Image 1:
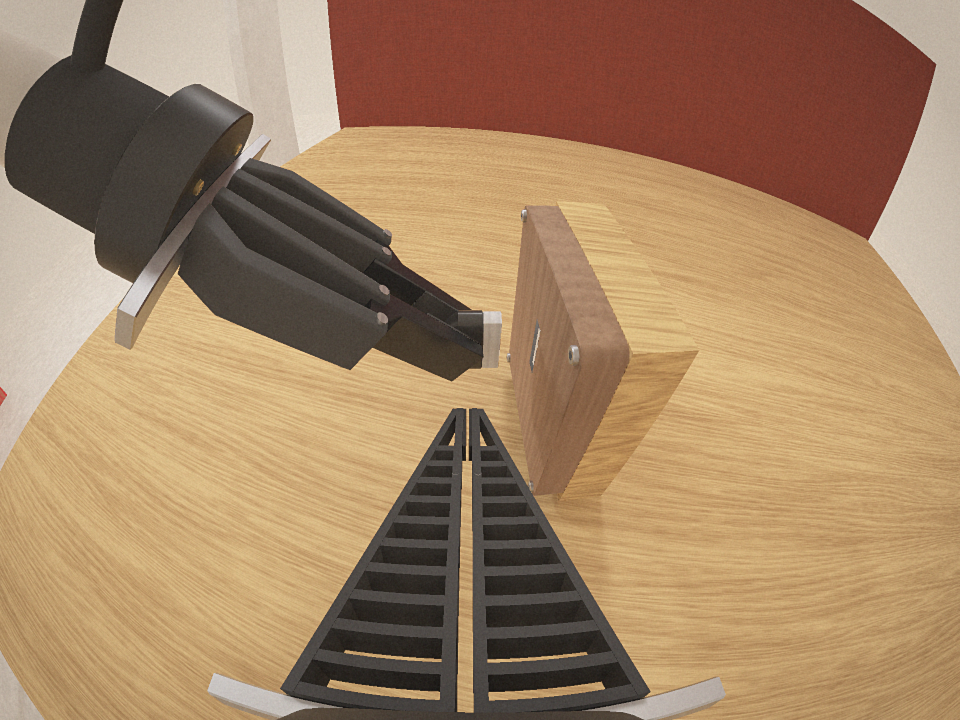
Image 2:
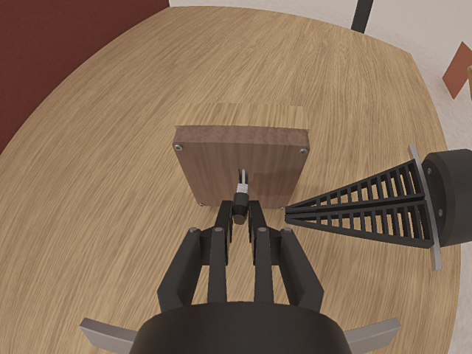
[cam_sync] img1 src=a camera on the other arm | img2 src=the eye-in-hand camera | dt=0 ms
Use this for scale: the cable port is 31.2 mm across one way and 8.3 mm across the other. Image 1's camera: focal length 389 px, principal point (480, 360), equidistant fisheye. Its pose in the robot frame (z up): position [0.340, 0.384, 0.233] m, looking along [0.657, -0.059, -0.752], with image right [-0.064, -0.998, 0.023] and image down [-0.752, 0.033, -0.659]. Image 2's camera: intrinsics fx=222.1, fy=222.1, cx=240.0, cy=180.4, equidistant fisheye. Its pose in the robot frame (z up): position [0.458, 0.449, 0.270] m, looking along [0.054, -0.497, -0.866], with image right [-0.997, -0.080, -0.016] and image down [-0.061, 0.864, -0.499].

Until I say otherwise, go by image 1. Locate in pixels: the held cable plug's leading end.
(499, 340)
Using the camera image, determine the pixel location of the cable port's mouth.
(534, 347)
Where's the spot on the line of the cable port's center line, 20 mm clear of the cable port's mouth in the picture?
(493, 349)
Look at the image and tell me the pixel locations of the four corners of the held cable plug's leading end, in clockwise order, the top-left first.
(501, 311), (502, 323), (498, 368), (497, 356)
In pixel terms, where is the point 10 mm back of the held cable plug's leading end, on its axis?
(478, 340)
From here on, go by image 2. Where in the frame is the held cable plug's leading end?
(242, 192)
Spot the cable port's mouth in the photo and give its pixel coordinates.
(243, 178)
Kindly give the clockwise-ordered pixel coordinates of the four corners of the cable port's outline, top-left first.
(238, 168), (248, 169), (247, 186), (239, 186)
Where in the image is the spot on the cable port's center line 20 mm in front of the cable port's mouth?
(242, 197)
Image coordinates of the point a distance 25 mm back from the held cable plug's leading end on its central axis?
(238, 219)
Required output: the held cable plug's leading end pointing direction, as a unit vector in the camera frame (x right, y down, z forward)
[0.13, -0.86, 0.49]
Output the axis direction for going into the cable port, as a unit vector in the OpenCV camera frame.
[0.06, -0.87, 0.50]
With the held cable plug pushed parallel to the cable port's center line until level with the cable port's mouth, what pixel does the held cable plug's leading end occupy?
(243, 174)
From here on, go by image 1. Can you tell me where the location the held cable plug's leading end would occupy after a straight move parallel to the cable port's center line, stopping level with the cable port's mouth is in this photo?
(536, 339)
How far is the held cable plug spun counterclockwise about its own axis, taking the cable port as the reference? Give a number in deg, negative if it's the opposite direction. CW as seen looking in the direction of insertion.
-1
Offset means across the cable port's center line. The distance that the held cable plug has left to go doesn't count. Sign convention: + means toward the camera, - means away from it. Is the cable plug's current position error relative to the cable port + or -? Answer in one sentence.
The error is +.
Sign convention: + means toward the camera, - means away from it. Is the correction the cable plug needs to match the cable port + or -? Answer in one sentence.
The correction is -.
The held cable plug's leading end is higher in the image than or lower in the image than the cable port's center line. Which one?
Higher
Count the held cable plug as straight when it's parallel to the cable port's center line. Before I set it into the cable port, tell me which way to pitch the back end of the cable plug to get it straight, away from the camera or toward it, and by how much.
Toward the camera by 3°
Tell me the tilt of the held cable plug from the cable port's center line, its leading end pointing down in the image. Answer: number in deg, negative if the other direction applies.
3
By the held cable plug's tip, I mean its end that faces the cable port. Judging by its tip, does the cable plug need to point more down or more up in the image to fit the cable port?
up
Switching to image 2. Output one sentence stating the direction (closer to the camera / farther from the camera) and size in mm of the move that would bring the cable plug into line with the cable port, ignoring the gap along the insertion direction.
Move it 5.8 mm farther from the camera.
